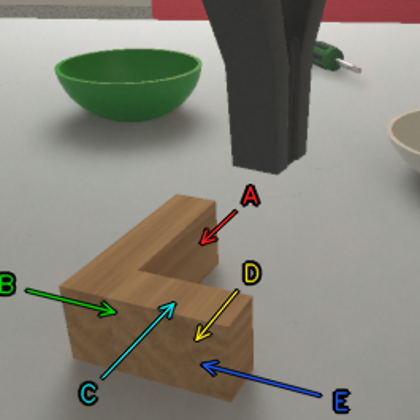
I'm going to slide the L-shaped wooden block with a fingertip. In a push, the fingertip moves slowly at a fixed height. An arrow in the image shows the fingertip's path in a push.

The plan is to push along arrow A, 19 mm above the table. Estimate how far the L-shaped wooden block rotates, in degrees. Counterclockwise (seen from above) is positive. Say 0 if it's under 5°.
0
